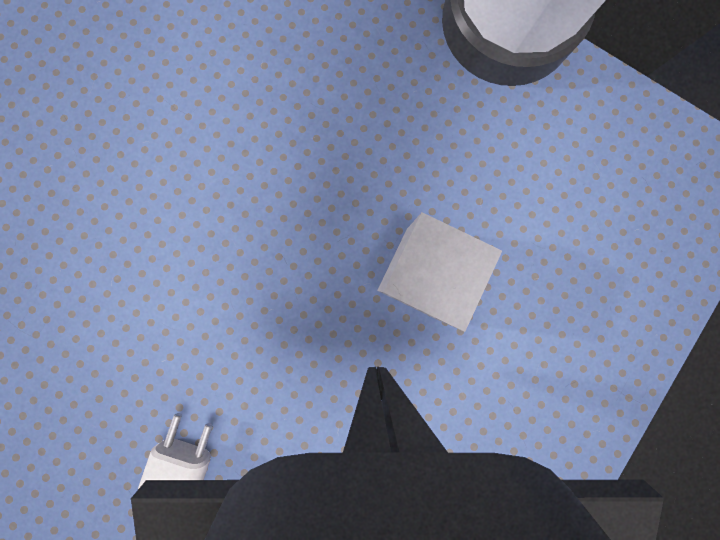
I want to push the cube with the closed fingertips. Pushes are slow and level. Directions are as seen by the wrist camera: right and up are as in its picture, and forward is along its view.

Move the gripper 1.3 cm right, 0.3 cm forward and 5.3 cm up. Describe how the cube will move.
It slides, and turns clockwise by about 30° (seen from above).

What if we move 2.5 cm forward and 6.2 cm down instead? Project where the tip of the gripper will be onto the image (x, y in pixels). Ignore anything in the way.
(374, 461)

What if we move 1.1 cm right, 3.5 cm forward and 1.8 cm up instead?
(391, 323)

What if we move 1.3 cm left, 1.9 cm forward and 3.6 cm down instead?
(351, 421)
